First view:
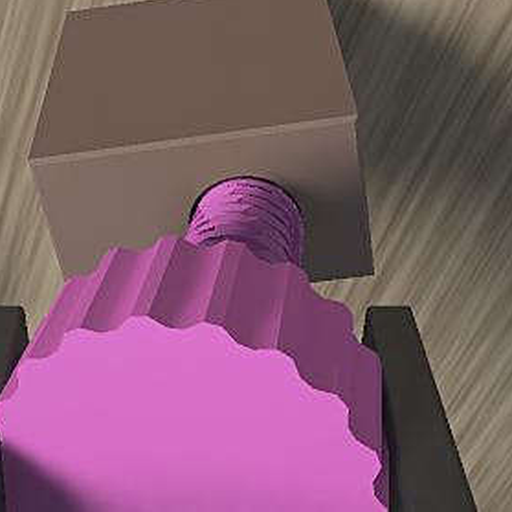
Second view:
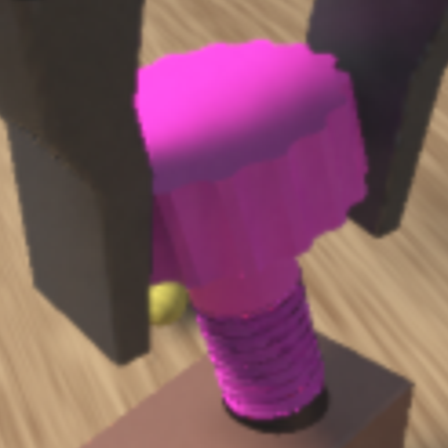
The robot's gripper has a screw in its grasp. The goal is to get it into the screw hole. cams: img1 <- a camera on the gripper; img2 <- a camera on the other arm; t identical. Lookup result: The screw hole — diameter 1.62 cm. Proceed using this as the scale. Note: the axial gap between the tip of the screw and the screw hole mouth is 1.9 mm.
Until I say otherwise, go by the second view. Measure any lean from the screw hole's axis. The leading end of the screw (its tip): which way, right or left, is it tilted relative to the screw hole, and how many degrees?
Right, 13.7°

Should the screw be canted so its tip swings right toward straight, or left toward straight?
Left

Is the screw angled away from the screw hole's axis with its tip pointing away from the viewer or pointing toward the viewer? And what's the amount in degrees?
1.4° away

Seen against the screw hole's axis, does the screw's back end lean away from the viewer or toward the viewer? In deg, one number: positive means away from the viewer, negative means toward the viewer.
-1.4

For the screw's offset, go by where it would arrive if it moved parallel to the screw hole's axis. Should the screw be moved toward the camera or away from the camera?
toward the camera

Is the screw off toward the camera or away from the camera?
away from the camera
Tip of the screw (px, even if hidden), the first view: (248, 226)
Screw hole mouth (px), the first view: (245, 222)
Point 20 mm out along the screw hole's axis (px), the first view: (252, 327)
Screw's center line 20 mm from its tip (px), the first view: (226, 312)
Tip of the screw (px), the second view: (274, 383)
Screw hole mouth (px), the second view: (275, 397)
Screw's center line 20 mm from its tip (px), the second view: (244, 280)
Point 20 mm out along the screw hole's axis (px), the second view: (280, 290)
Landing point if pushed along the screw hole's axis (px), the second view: (274, 392)
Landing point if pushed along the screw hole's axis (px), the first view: (248, 217)
